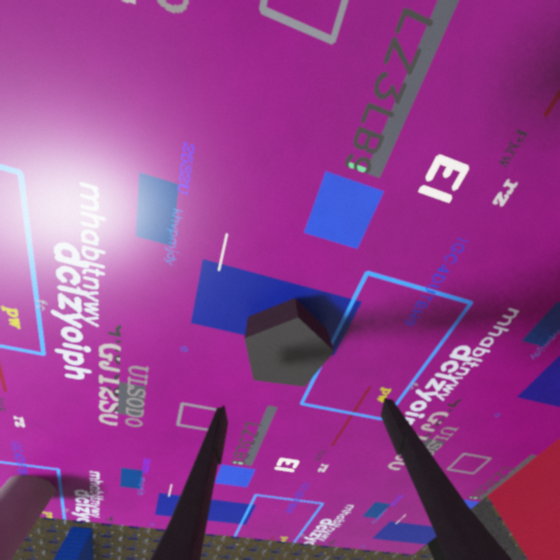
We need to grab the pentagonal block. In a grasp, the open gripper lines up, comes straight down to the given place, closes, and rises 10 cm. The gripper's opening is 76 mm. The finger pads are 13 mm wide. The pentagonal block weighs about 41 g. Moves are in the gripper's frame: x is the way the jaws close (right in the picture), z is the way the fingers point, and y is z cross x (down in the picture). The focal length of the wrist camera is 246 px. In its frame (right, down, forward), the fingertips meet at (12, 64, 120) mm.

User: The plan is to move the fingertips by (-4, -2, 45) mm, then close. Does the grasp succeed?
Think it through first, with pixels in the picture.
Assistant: Open fingertips: (232, 348) and (348, 342)
Their height above the table: 13 mm
Way in: clear.
The fingers overlap it by 10 mm from their tips.
Width at the pads: 52 mm
Once gripped, the pads press on it head-on.
Weight: about 41 g
Center of mass: (286, 344), 2 mm horizontally from the middle of where it's gripped
The pads can hold that.
Answer: Yes.

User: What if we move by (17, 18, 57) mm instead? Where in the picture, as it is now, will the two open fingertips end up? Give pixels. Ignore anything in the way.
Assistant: (266, 357) and (370, 352)

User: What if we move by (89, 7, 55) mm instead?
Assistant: (367, 342) and (474, 337)

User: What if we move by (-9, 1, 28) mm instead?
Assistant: (219, 372) and (348, 366)

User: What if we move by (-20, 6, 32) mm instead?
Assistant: (204, 374) and (328, 368)
